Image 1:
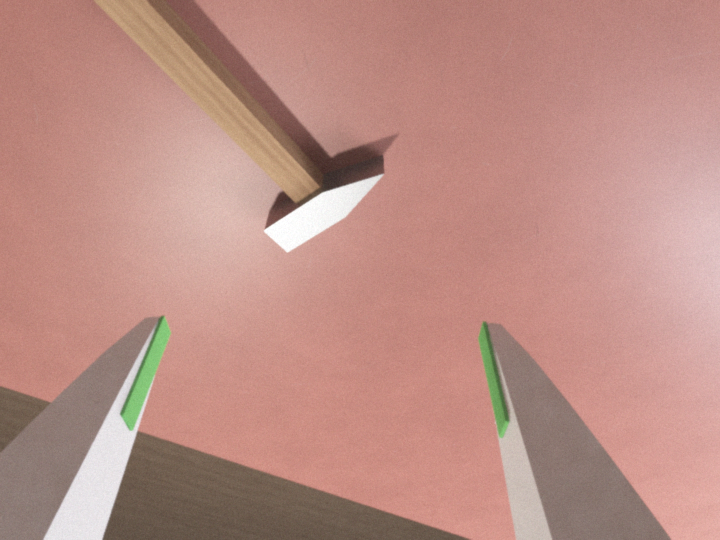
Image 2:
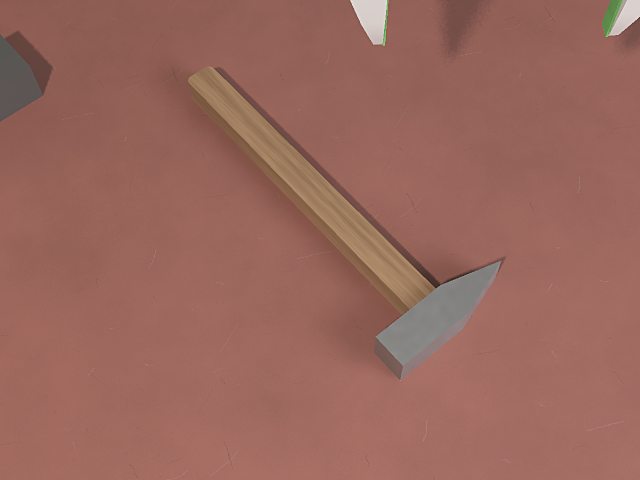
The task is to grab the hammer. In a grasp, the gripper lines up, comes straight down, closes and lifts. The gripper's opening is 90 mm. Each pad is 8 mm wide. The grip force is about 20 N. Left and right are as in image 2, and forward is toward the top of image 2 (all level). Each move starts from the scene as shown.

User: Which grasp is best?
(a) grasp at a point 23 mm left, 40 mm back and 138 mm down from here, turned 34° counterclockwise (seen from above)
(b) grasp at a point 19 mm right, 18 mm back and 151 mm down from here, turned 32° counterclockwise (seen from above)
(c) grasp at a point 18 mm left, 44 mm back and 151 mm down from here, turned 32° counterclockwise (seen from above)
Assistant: (c)

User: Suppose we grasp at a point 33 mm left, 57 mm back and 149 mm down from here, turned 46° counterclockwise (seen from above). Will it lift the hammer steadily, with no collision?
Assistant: Yes.
